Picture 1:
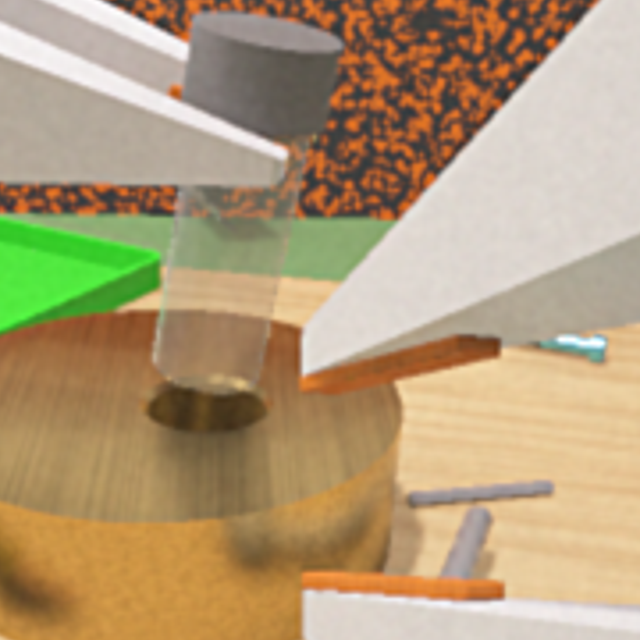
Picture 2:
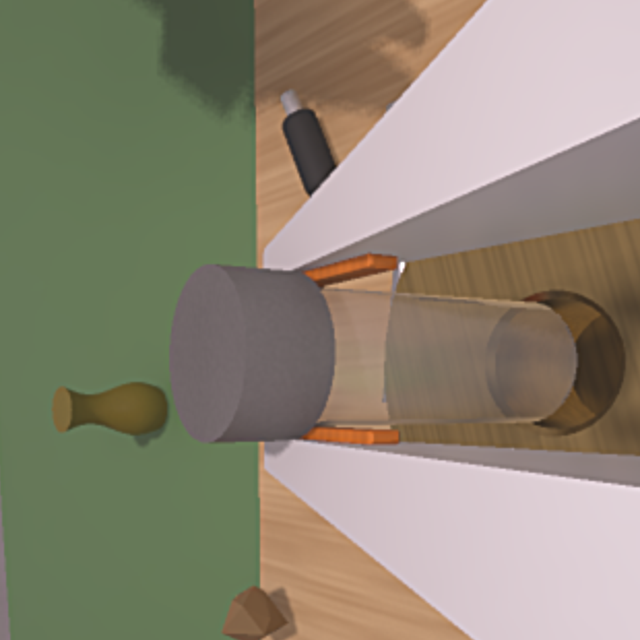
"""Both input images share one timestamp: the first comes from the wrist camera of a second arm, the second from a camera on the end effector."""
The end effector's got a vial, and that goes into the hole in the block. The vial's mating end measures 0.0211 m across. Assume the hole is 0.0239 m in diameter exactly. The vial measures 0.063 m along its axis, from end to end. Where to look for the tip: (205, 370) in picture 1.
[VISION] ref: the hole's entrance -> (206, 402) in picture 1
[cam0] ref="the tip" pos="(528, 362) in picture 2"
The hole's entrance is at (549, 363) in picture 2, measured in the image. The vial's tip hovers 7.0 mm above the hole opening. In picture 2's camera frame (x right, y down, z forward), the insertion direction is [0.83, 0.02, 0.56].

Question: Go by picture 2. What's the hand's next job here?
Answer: Tilt the vial's back end 10° toward the camera, pivoting on its tip. Then slide it straight in.
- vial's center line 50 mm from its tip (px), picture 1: (253, 112)
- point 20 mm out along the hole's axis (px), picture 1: (206, 307)
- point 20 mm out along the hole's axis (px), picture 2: (482, 360)
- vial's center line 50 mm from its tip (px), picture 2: (284, 355)
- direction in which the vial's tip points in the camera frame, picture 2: [0.91, 0.02, 0.41]
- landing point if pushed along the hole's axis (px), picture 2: (550, 363)
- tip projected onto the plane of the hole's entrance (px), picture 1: (205, 402)
